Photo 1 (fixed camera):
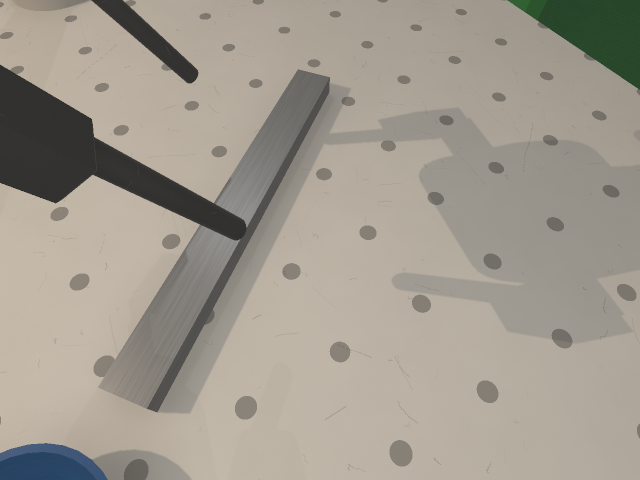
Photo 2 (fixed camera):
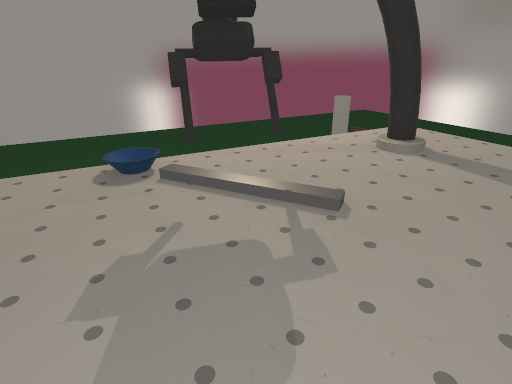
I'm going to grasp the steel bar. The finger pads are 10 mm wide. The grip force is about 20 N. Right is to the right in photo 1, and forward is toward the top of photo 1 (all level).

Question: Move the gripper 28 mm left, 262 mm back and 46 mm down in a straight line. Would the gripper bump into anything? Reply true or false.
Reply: false
